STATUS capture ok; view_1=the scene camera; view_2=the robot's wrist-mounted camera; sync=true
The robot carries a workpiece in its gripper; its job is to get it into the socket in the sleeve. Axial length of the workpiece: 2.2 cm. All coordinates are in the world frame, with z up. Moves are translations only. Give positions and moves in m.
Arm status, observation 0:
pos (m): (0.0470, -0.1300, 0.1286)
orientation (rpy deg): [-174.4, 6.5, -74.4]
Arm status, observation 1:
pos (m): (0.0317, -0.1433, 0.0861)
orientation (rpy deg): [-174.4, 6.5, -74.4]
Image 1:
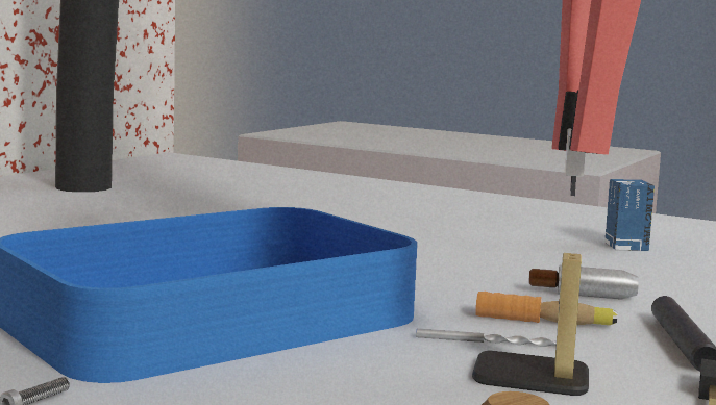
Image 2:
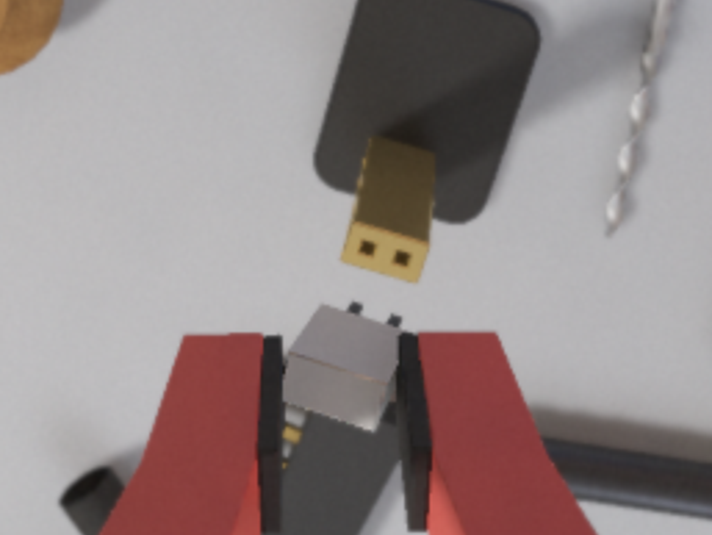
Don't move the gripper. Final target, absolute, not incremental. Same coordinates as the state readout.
(0.0317, -0.1433, 0.0861)
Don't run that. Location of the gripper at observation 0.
(0.0470, -0.1300, 0.1286)
